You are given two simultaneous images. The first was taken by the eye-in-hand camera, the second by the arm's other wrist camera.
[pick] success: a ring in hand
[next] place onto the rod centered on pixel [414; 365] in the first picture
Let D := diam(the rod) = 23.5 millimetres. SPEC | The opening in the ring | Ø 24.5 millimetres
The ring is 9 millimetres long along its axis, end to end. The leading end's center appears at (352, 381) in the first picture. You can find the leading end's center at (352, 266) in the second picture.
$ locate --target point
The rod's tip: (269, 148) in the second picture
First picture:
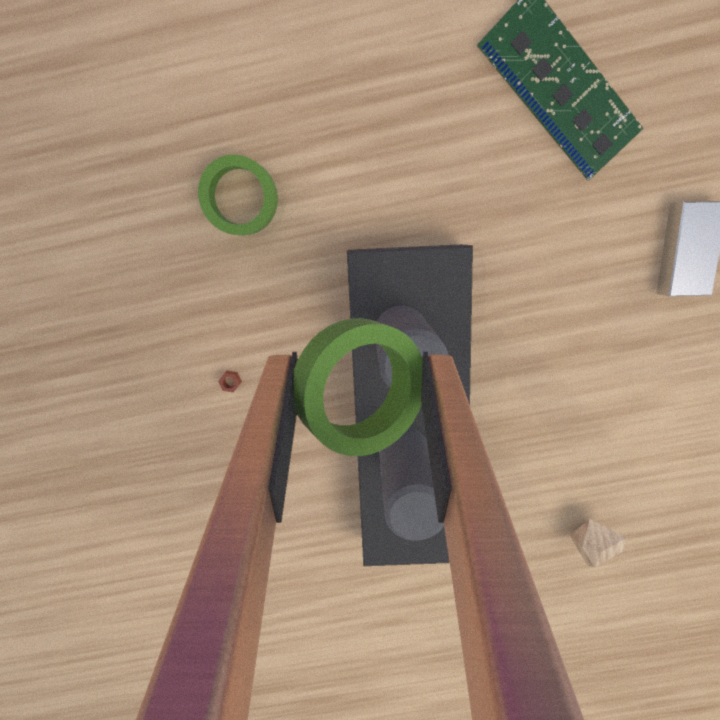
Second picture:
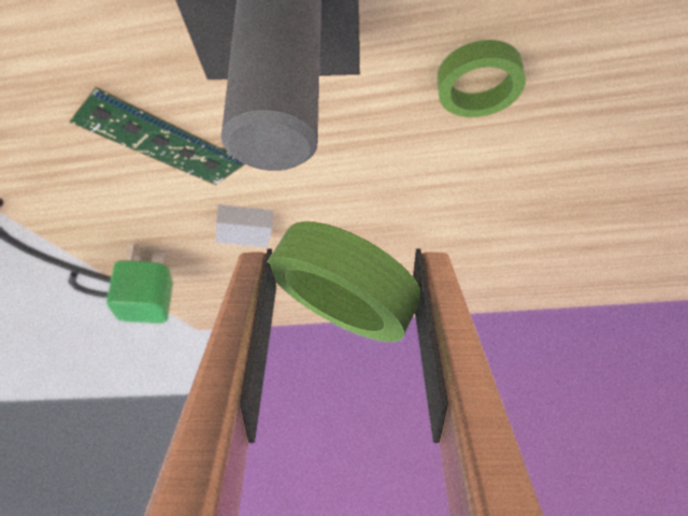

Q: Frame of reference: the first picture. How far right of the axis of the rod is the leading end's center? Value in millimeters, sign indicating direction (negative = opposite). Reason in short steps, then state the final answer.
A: Leading end at (352, 381), rod at (414, 365)
Gap along the axis ≈ 29.6 mm
Pushed straight on, it lands at (353, 353)
Its miss has a component of 57.6 px left
Scale that way ≈ 3.05 px/mm
Offset = 57.6 / 3.05 = 18.9 mm
Final answer: -18.9
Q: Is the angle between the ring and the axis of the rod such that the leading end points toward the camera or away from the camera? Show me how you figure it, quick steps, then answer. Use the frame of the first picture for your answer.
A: Leading end at (352, 381)
10 mm back along its center line: (370, 392)
If it were straight, that would be at (351, 394)
The difference has a component of 3.5 px away from the camera
At about 3.87 px/mm, that's 3.5 / 3.87 = 0.9 mm
Its back end leans asin(0.9 / 10) = 5° that way, so its leading end points toward the camera
Final answer: Toward
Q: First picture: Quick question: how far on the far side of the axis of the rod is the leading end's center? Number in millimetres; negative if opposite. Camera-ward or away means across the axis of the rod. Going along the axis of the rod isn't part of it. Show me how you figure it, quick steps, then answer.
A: The first picture: leading end at (352, 381), rod at (414, 365)
The second picture: leading end at (352, 266), rod at (269, 148)
Let g be the gap along the axis, d the offset away from the first picture's camera, and s the offset to the right in the first picture
s ≈ -18.9 mm
In the first picture it looks -2.2 mm out along the axis: 0.3 g + 0.93 d + 0.2 s = -2.2
In the second picture it looks 24.4 mm out along the axis: 0.81 g - 0.54 d + 0.21 s = 24.4
Solving: g = 29.8 mm, d = -7.9 mm
Final answer: -7.9
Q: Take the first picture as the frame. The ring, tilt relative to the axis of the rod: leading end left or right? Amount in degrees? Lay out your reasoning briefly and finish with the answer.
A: Leading end at (352, 381)
10 mm back along its center line: (370, 392)
If it were straight, that would be at (351, 394)
The difference has a component of 18.4 px right
At about 4.08 px/mm, that's 18.4 / 4.08 = 4.5 mm
Its back end leans asin(4.5 / 10) = 27° that way, so its leading end points left
Final answer: Left, 27°
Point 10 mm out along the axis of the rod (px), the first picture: (418, 374)
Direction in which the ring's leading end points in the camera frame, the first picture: [-0.46, -0.24, 0.86]
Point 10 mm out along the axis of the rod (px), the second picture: (267, 183)
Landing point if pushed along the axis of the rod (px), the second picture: (352, 157)
